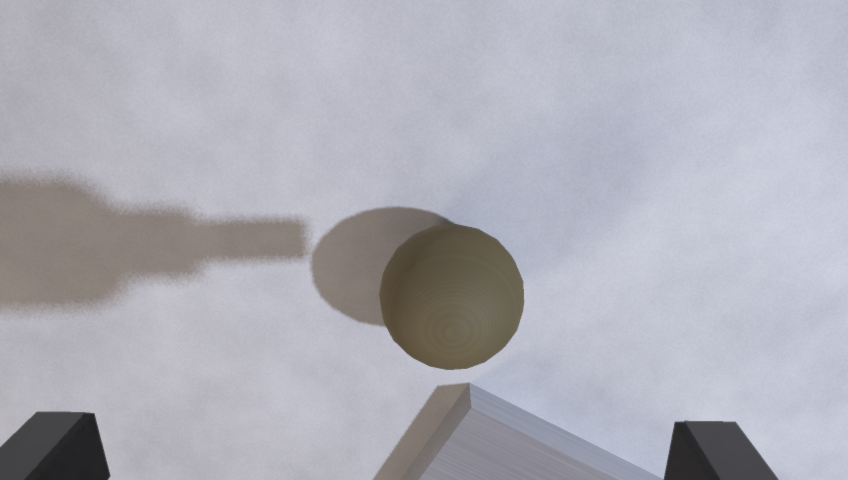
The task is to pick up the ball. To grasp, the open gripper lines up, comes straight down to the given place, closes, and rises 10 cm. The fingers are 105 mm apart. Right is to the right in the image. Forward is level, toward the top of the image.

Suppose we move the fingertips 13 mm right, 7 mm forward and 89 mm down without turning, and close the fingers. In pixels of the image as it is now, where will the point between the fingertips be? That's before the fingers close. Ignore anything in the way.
[448, 241]

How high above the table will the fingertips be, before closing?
30 mm

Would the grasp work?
No.
